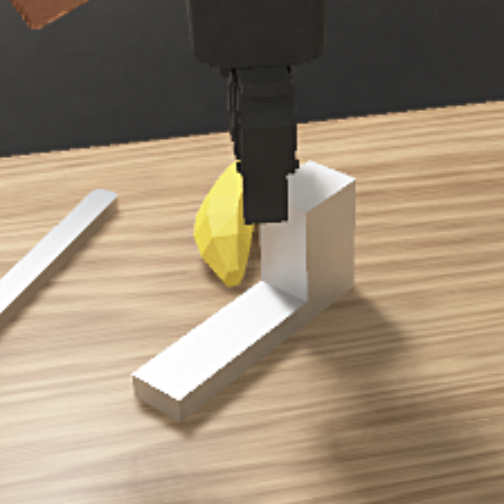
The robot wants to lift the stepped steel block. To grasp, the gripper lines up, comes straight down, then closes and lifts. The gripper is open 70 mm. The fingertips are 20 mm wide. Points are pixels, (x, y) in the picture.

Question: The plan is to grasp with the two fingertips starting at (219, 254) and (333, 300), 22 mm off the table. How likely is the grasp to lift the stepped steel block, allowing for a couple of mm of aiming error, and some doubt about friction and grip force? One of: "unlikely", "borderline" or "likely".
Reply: likely
